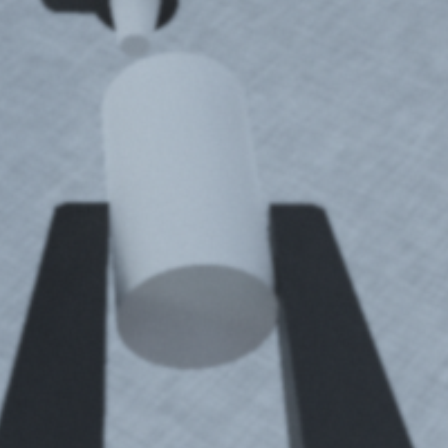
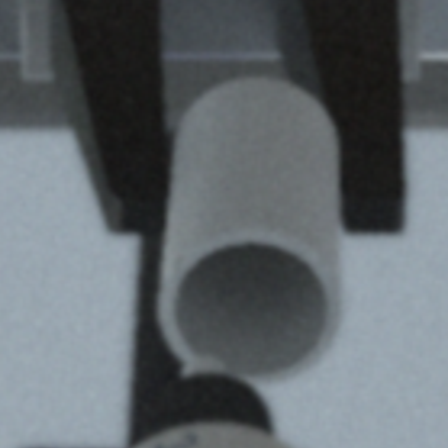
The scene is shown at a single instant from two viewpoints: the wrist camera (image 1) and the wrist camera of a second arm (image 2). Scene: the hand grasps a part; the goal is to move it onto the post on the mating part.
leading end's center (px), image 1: (173, 105)
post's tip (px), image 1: (135, 46)
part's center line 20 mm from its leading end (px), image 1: (188, 237)
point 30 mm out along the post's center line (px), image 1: (134, 238)
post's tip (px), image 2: (204, 373)
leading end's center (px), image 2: (251, 310)
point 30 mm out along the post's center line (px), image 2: (195, 204)
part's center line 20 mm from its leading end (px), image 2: (254, 203)
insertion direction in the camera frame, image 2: [0.00, 0.57, -0.82]
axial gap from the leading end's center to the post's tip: 9.4 mm
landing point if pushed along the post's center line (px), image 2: (256, 368)
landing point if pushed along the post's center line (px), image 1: (171, 49)
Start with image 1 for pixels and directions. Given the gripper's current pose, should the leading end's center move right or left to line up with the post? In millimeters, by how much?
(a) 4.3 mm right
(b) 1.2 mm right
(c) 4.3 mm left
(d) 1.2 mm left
c
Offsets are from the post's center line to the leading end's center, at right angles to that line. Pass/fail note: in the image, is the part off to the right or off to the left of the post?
Off to the right
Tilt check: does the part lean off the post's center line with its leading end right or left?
left
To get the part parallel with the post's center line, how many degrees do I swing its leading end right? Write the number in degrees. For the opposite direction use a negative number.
4
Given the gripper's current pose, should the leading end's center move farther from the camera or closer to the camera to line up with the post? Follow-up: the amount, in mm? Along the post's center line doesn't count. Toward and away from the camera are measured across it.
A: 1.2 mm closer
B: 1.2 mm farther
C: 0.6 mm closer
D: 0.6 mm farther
C
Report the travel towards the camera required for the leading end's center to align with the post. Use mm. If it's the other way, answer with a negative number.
0.6
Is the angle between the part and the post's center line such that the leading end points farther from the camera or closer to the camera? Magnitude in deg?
0 degrees
